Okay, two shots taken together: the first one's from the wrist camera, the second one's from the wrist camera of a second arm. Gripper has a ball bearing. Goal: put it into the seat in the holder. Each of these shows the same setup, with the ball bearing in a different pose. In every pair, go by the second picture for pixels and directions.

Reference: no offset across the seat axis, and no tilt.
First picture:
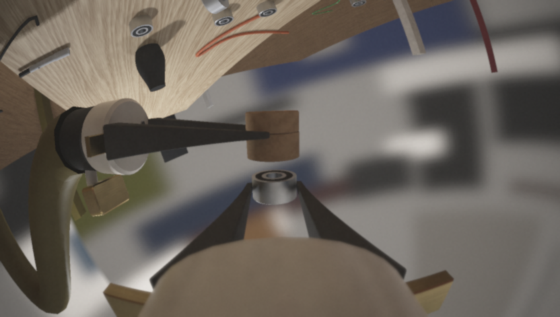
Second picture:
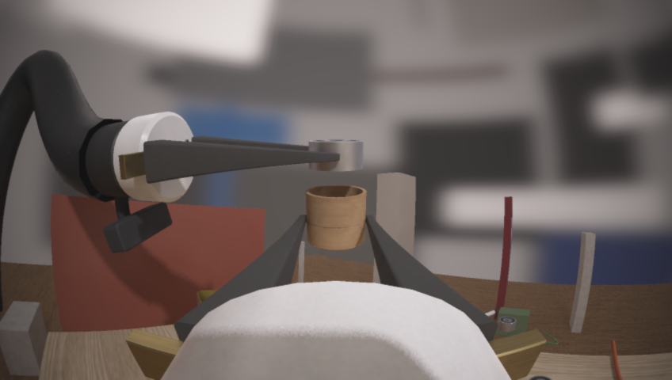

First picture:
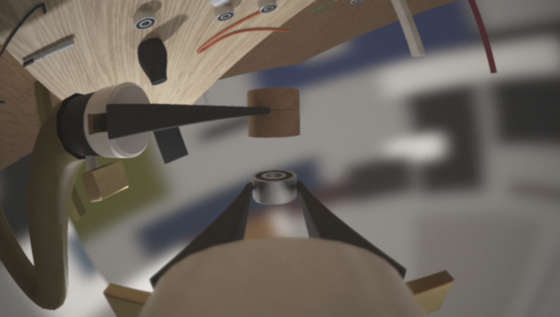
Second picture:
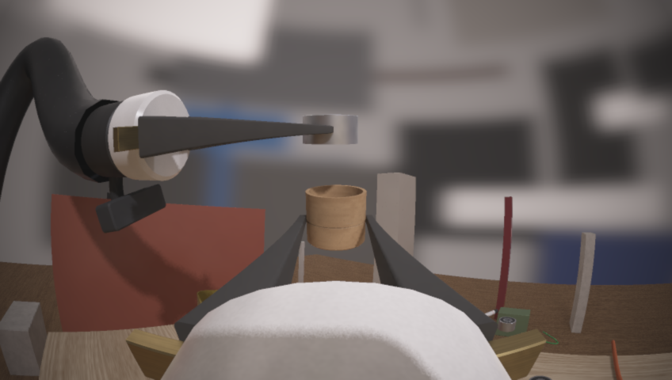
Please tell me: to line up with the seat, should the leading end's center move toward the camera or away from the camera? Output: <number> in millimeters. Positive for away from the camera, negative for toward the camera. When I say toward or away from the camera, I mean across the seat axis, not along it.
1
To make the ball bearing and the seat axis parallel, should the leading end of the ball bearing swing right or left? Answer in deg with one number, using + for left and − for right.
0
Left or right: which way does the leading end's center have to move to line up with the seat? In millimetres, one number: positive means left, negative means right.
-3
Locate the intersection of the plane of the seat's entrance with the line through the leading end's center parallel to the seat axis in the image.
[330, 191]
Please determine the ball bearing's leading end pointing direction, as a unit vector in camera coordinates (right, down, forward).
[0.00, 0.98, 0.21]

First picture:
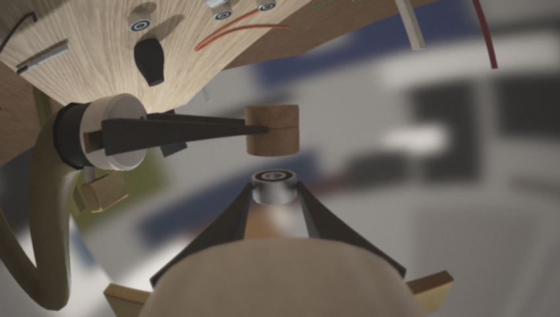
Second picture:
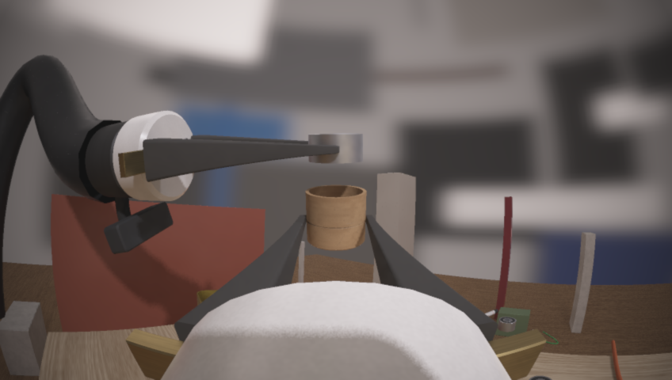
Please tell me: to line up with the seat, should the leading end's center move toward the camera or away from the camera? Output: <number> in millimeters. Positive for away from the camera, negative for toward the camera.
0
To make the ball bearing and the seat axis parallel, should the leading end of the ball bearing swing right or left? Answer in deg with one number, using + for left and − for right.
1
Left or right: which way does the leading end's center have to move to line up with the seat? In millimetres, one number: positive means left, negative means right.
0
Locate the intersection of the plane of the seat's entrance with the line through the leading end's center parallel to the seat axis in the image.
[335, 190]
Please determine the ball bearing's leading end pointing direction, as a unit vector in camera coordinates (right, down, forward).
[0.01, 0.98, 0.19]

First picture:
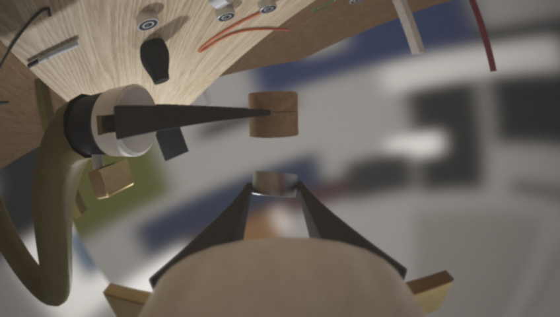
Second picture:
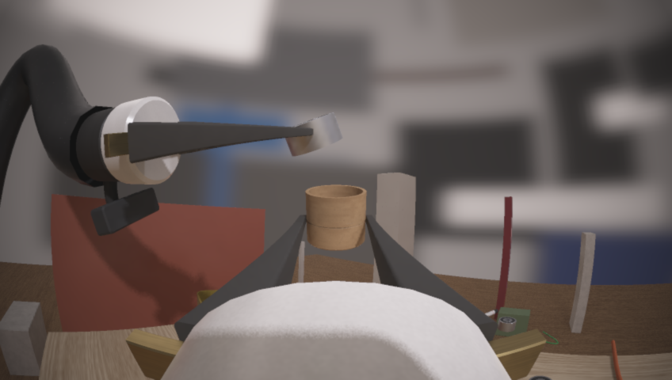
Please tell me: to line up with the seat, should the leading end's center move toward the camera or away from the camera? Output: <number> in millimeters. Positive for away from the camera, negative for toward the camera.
-2
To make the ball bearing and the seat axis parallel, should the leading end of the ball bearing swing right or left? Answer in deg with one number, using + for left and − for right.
19
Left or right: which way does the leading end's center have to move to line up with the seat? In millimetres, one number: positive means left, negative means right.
-11
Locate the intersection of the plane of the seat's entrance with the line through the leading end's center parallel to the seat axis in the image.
[317, 190]
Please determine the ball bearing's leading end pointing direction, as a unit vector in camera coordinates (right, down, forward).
[0.33, 0.90, 0.28]

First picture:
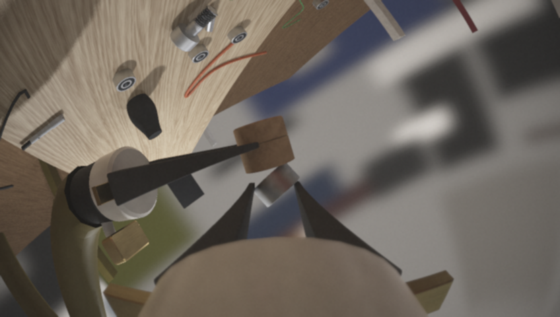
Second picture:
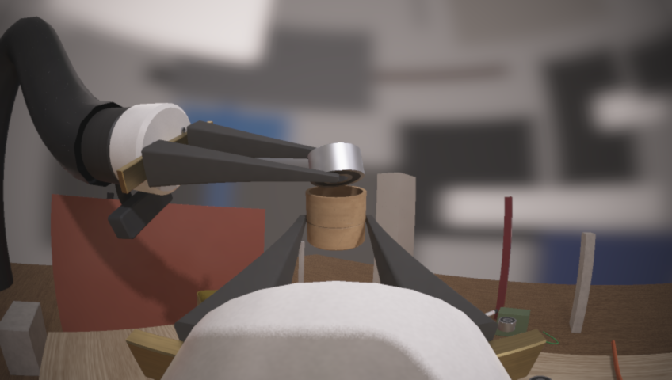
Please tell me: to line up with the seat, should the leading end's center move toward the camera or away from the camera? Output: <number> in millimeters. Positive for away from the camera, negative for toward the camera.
3
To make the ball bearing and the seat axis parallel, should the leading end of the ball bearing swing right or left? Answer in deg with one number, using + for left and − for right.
7
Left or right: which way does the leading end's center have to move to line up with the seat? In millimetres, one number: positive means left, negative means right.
1
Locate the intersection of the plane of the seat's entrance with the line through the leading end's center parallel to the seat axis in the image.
[337, 192]
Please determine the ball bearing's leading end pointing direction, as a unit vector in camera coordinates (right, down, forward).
[0.12, 0.96, -0.26]
